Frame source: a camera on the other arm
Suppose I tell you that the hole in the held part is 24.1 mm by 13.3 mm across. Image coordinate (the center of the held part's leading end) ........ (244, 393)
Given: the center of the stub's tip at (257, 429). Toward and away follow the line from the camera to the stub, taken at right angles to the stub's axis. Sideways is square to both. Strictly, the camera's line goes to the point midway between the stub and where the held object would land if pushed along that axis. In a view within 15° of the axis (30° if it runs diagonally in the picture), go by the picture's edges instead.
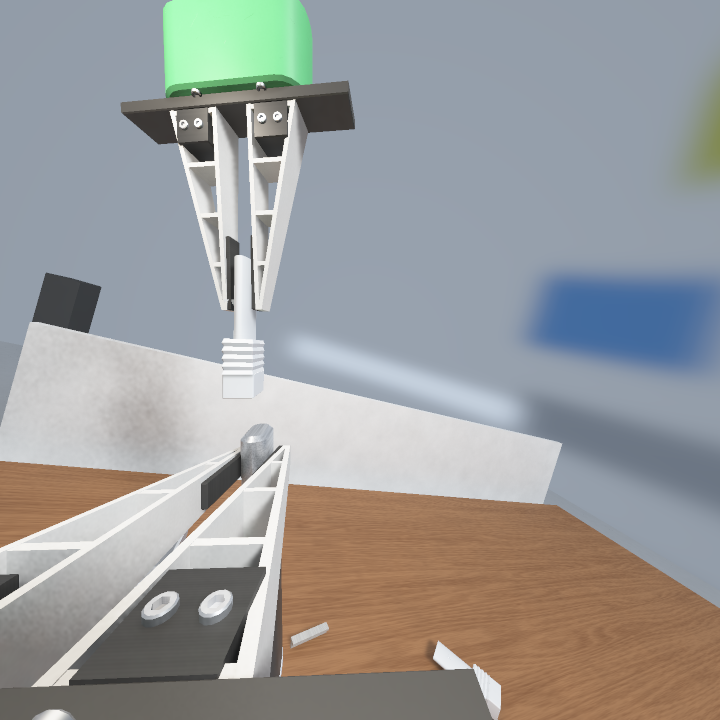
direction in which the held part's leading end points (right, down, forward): [-0.03, 1.00, 0.03]
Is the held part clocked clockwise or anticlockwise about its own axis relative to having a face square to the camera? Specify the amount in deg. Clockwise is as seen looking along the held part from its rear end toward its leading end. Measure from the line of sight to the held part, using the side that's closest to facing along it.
15 degrees clockwise
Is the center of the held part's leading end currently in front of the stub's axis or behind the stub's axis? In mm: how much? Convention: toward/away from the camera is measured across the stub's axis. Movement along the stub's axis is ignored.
33.9 mm behind
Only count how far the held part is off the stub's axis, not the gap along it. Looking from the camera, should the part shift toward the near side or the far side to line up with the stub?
Near side
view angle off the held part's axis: 80 degrees
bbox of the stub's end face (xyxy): [246, 423, 268, 436]
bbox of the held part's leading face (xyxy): [221, 390, 263, 398]
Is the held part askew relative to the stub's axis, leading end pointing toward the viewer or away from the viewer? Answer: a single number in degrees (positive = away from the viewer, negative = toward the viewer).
0
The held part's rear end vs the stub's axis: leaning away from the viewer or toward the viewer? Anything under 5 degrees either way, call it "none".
none
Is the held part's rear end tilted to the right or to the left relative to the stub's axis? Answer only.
right
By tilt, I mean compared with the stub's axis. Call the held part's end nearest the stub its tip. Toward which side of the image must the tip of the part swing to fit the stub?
Right
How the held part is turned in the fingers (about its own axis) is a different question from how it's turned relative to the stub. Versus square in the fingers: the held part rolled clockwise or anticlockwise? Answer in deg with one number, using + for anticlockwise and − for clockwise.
16
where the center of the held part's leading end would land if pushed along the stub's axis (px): (245, 413)
